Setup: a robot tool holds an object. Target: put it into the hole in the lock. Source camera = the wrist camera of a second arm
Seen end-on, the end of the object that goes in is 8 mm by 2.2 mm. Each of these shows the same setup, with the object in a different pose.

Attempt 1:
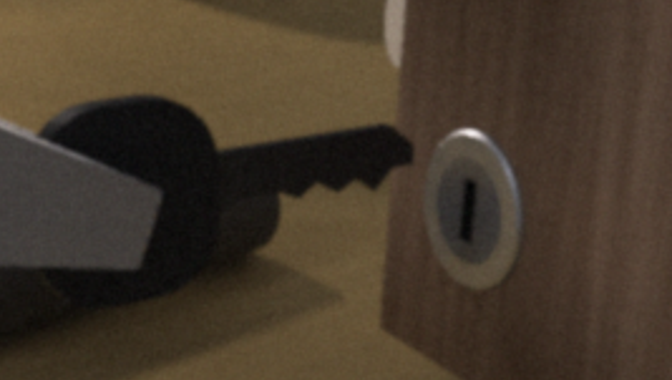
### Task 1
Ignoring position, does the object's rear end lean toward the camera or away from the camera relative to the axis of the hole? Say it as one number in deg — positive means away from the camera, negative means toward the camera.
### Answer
-1
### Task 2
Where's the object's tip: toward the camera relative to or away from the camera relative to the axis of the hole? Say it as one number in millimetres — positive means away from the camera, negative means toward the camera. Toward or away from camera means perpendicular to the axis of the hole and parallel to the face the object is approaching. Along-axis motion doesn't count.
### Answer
-4
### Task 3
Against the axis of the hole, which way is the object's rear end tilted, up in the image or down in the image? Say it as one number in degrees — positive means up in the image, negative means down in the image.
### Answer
-2
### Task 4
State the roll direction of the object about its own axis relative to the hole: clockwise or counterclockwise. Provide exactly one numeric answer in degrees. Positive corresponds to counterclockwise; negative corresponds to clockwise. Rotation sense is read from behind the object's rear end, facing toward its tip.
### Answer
+4
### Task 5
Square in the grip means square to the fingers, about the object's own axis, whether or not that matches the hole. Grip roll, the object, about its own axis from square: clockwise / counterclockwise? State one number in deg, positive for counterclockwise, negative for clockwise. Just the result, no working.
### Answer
0
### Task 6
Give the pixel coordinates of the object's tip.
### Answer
(408, 153)
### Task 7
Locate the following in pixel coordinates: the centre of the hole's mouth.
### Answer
(468, 211)

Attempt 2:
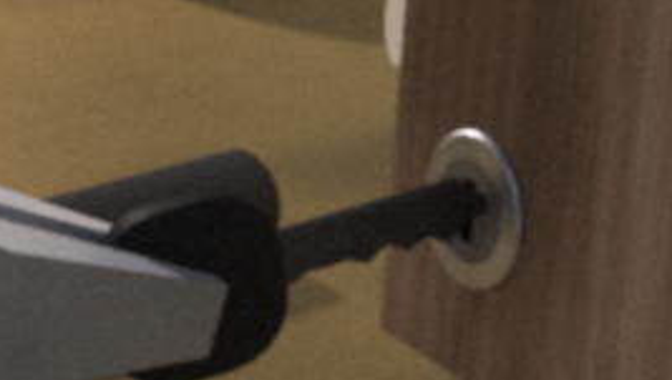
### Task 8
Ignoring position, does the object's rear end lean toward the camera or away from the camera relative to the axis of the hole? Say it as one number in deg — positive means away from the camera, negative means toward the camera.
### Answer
+13
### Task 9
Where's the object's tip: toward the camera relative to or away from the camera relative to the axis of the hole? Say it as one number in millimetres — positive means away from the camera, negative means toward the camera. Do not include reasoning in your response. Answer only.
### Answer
-4
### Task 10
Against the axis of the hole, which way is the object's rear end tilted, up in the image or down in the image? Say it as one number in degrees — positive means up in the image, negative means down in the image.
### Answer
-8
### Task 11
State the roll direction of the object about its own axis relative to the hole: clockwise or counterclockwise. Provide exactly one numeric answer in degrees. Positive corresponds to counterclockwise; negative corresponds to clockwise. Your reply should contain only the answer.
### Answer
0
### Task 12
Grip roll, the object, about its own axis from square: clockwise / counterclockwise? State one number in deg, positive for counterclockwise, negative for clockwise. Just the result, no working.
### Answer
+1
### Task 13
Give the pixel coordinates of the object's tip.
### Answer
(482, 201)
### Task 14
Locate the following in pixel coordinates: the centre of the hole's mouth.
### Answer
(468, 211)

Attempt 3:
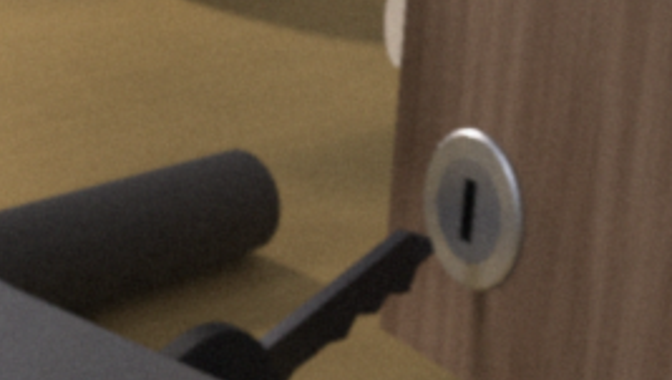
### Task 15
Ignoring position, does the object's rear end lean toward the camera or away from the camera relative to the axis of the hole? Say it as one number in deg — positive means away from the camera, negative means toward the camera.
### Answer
+2
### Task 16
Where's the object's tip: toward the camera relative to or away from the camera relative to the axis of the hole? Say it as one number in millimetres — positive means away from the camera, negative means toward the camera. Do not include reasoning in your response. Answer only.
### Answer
0
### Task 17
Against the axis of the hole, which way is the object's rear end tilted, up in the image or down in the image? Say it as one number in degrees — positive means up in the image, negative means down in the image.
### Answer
-26
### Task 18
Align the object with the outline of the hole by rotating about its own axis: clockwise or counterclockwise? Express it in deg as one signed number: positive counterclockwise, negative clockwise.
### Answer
+2
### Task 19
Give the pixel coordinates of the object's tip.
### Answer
(427, 242)
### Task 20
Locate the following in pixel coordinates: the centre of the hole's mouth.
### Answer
(468, 211)

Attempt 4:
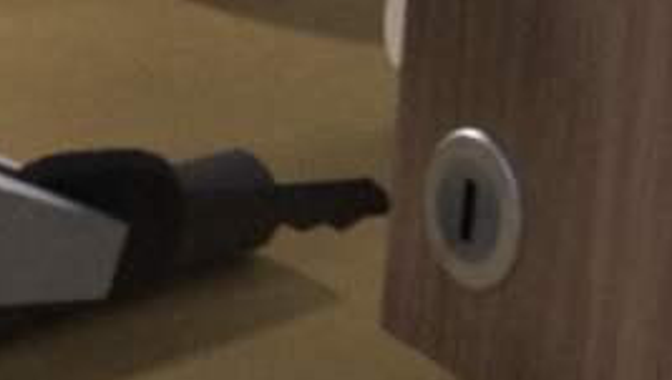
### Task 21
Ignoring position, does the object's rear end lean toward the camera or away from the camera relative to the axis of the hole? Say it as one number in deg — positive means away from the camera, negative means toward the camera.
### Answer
+9
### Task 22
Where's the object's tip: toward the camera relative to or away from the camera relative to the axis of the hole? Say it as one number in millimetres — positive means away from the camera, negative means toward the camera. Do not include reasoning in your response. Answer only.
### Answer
+4
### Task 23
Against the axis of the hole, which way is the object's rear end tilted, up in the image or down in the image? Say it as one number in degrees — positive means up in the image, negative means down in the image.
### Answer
+3
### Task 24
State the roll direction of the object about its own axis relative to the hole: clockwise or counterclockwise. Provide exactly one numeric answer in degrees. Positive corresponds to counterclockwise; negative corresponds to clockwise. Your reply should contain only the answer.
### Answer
-29
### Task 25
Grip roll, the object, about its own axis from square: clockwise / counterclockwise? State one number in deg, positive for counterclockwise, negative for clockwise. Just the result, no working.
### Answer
-29
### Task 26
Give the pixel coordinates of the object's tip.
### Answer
(386, 203)
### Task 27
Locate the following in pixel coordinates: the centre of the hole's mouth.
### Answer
(468, 211)

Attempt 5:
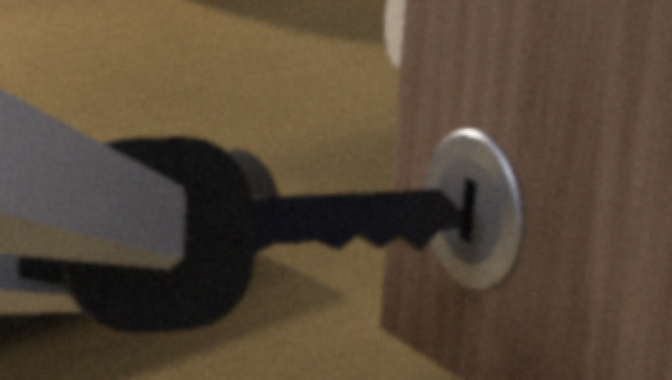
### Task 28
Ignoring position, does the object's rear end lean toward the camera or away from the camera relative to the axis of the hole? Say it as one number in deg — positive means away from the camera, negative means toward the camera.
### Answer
+10
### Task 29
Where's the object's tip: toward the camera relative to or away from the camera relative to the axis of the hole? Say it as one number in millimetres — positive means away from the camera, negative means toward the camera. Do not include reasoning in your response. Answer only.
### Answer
-2
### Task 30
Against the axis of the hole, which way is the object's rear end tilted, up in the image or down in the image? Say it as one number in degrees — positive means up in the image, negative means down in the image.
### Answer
+5
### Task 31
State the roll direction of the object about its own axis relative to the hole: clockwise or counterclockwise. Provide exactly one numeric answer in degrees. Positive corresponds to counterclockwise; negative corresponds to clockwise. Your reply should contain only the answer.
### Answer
+16
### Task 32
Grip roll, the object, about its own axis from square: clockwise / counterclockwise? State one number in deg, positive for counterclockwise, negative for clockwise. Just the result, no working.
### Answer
-24
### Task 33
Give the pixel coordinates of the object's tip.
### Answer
(458, 219)
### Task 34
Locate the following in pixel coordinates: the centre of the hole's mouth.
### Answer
(468, 211)

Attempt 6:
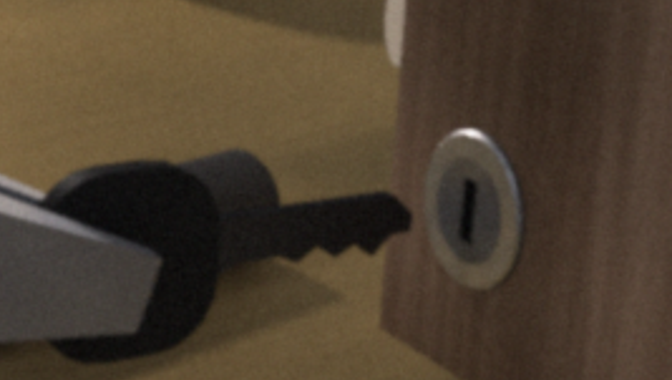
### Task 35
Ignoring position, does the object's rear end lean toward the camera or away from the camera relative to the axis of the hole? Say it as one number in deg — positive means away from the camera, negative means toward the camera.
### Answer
0
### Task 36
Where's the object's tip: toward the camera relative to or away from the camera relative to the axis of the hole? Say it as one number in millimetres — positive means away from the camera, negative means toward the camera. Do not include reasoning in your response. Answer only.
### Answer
0
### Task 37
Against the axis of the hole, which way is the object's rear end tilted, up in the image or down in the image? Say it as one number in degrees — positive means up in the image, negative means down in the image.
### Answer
0
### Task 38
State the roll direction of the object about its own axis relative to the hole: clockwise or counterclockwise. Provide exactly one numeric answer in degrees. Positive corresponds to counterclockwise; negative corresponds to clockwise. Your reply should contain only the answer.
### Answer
0
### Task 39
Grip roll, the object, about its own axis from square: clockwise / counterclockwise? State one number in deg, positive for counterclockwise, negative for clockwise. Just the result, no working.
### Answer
0
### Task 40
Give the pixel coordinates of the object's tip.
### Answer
(407, 220)
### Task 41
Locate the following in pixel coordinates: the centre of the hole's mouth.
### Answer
(468, 211)

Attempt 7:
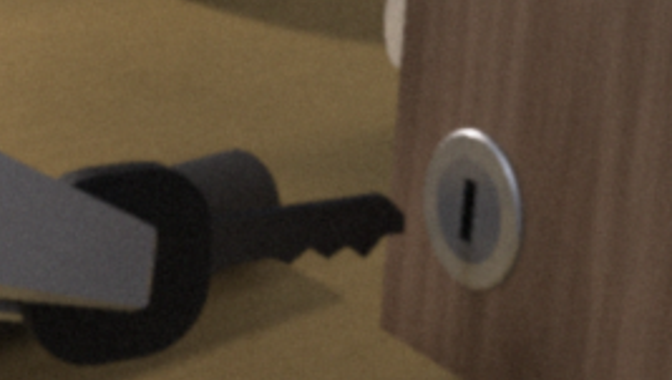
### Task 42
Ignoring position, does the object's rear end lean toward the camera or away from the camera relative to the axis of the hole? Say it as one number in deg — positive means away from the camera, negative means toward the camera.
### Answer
0
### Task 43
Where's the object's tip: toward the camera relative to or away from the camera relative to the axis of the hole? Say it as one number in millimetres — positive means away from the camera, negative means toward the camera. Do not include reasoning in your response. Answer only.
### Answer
0
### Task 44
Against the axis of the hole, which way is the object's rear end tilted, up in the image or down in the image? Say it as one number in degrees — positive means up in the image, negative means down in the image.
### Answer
0
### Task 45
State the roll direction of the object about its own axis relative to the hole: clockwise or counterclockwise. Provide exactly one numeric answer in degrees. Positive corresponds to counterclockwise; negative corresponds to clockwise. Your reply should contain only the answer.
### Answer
0
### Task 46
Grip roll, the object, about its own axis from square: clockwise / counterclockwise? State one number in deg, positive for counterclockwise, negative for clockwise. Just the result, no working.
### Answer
-26
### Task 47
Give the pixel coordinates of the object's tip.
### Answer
(400, 221)
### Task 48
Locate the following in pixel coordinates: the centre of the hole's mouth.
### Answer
(468, 211)

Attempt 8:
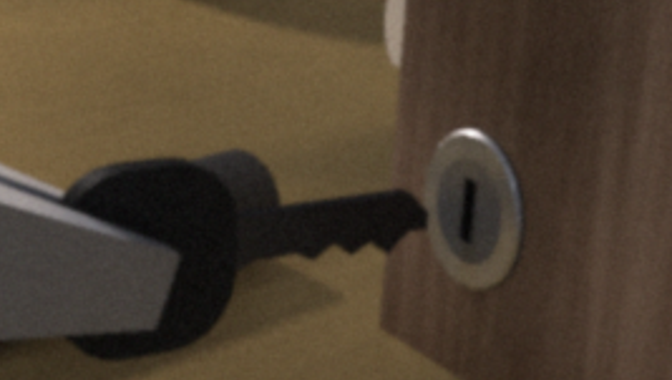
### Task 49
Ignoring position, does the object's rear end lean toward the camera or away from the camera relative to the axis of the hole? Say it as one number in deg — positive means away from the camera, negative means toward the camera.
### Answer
0
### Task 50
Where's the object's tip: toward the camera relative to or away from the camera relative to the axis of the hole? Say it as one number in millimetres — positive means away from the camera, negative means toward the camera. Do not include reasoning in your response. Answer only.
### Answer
0
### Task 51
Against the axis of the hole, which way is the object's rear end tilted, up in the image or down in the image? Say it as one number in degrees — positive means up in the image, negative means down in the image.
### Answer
0
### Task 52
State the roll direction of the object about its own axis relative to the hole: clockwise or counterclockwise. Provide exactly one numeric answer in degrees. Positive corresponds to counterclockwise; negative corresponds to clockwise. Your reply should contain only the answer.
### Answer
0
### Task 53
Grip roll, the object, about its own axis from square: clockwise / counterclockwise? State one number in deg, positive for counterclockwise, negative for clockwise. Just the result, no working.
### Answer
0
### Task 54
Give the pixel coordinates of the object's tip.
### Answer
(423, 217)
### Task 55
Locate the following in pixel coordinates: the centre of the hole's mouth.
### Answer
(468, 211)
